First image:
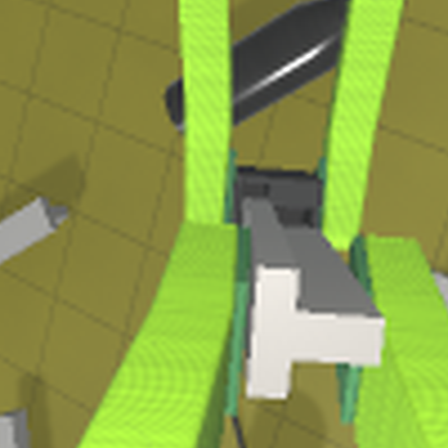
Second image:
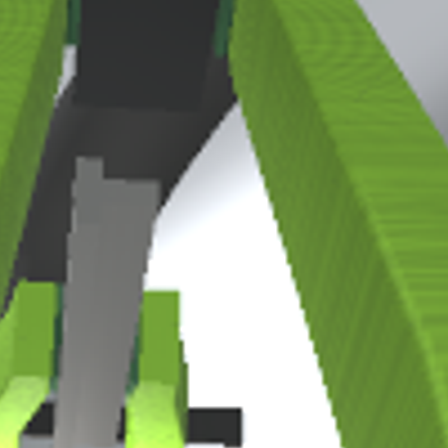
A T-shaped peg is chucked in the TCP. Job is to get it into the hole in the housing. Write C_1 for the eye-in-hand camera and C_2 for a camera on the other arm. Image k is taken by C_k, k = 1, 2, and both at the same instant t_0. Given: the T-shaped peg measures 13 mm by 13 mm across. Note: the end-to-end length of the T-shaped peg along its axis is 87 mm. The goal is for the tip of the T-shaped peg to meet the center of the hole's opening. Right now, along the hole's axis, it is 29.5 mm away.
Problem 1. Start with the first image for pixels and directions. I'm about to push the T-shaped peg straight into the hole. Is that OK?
Yes. It's lined up and straight, so slide it straight in.
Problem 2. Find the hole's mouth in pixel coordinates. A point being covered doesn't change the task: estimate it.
[275, 221]
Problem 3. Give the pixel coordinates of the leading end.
[280, 239]
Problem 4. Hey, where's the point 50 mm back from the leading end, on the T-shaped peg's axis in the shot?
[296, 282]
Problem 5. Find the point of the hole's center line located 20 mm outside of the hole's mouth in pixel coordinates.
[279, 232]
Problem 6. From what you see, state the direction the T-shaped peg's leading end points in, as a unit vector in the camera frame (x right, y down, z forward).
[-0.01, -0.09, 1.00]
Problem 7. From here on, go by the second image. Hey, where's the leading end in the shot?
[116, 191]
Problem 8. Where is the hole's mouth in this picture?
[135, 65]
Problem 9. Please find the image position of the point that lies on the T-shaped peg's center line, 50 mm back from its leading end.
[95, 350]
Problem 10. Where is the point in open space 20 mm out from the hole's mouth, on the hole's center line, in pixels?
[123, 155]
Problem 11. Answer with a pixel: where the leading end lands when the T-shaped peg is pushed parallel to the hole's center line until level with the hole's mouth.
[134, 63]
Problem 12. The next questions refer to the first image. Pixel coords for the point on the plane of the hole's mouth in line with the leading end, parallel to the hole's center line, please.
[274, 222]
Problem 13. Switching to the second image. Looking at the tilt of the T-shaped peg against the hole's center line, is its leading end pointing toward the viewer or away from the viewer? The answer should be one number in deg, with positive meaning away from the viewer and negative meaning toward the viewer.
0
